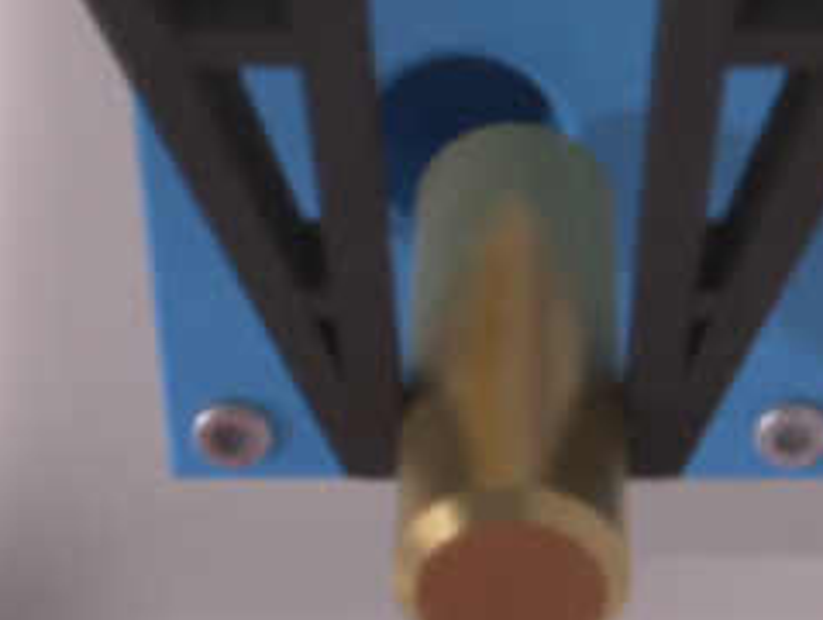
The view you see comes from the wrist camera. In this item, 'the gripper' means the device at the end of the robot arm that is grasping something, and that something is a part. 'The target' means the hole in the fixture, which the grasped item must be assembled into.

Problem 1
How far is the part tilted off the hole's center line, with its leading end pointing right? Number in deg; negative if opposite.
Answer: 0.2
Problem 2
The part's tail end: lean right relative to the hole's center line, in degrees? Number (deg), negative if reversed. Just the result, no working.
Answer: -0.2
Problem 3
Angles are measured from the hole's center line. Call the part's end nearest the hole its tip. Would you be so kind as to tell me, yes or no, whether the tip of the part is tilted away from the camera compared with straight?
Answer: No
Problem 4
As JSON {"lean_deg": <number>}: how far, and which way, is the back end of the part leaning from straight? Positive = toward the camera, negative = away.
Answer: {"lean_deg": -3.1}
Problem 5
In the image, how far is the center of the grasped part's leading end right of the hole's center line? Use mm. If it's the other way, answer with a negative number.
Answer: 3.8
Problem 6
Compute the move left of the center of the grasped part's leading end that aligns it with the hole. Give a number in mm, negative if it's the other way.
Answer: 3.8
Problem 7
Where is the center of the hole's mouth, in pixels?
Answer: [463, 155]
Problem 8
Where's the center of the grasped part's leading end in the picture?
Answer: [514, 200]
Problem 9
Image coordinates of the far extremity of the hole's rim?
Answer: [462, 242]
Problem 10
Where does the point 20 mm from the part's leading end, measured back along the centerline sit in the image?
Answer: [513, 364]
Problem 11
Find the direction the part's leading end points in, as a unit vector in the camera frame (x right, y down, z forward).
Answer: [0.01, -0.65, 0.76]
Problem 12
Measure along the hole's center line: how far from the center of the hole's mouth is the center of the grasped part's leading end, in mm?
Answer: 6.9 mm
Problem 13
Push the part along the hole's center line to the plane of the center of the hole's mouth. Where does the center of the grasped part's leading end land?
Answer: [514, 154]
